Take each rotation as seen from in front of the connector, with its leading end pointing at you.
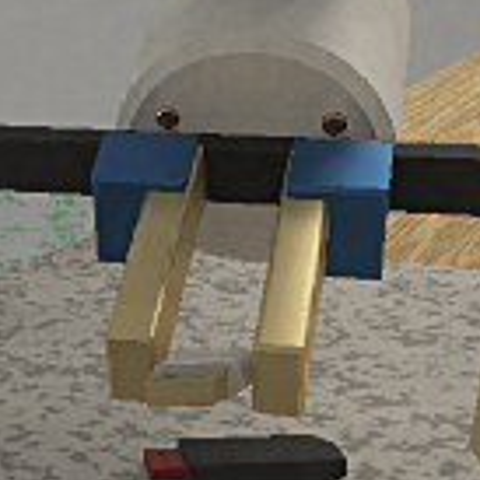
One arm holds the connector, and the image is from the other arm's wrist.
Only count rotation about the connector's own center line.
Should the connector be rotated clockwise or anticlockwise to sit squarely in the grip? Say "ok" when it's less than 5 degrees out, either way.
clockwise
